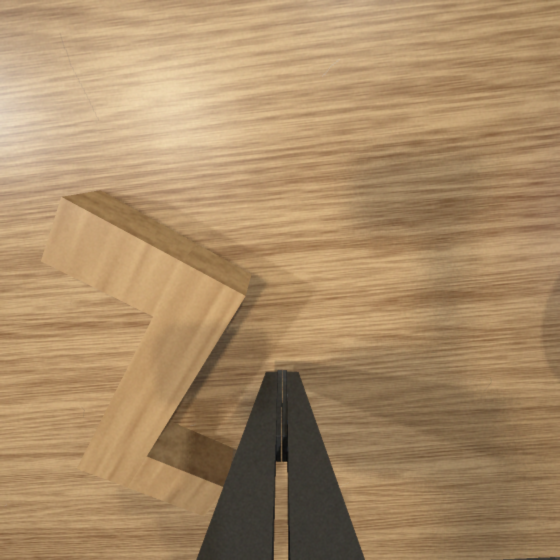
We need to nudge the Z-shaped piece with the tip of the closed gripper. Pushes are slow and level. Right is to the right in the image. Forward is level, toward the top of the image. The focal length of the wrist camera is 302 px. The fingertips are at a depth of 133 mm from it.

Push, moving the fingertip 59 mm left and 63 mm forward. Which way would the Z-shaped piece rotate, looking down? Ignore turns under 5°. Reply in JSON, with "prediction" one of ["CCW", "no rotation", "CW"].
{"prediction": "CCW"}
